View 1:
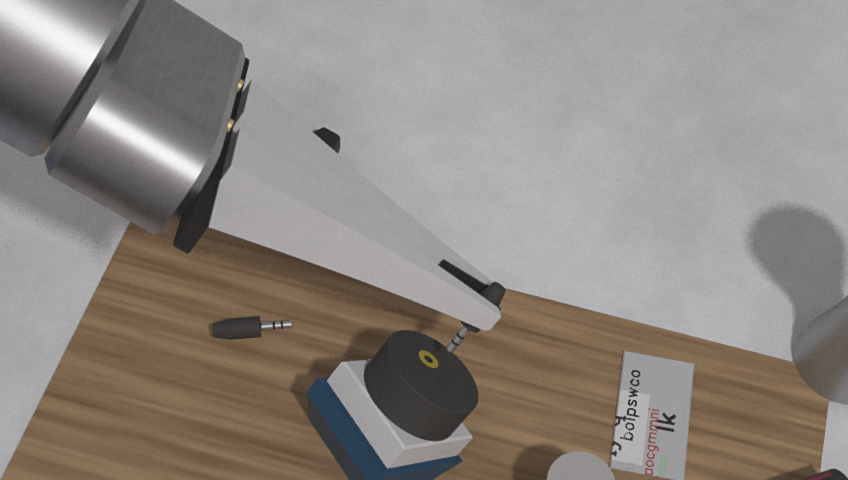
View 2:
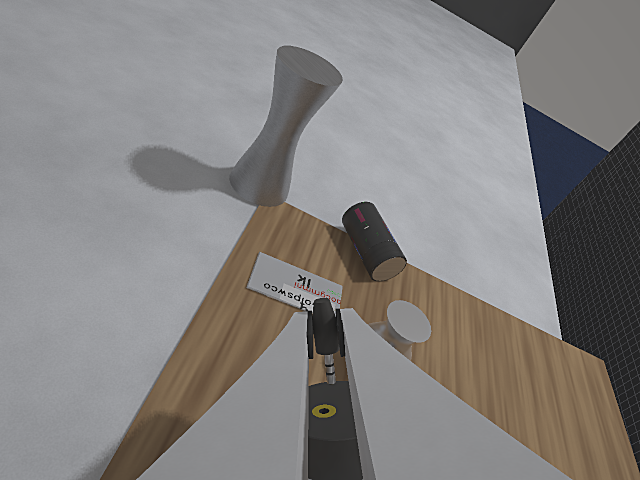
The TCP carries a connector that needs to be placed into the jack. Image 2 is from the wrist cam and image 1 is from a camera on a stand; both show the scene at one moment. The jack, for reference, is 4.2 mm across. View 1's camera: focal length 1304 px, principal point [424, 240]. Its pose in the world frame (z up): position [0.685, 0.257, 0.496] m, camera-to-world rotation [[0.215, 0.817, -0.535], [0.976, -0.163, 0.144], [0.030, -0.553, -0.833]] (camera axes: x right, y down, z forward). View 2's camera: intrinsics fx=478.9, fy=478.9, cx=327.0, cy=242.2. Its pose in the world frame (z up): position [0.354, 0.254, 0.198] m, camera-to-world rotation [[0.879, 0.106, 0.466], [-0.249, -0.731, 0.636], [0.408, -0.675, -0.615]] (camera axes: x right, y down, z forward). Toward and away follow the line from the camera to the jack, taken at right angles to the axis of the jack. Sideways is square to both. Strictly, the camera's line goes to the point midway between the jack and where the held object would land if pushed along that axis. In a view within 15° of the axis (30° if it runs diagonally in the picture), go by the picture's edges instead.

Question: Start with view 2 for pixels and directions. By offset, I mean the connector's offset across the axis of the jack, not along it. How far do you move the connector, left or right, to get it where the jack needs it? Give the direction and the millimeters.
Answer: 3 mm left
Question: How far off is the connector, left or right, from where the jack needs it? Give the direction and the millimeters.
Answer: 3 mm right
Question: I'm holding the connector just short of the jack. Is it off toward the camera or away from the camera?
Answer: It's off away from the camera.
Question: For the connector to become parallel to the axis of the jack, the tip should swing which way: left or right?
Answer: left
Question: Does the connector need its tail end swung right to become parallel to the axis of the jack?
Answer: yes
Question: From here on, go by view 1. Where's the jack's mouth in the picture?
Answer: [428, 359]
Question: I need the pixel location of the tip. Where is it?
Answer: [449, 350]
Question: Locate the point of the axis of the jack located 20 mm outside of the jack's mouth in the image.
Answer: [457, 324]
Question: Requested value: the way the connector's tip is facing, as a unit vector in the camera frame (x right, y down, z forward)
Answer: [-0.56, 0.74, 0.37]
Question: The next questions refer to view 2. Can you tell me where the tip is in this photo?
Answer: [331, 383]
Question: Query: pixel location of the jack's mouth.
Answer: [324, 411]
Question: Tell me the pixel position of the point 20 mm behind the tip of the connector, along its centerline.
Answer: [325, 335]
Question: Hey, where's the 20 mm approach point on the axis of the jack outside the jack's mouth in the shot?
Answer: [321, 363]
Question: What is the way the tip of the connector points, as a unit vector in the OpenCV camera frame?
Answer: [0.11, 0.97, 0.20]
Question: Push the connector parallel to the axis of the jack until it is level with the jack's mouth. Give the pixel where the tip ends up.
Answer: [332, 406]
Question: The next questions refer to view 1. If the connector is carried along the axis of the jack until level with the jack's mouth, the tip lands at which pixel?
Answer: [434, 367]
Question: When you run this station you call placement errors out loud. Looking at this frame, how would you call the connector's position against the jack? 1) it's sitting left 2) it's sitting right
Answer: 2
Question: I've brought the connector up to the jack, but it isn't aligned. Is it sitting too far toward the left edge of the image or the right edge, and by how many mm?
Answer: The right edge, 4 mm
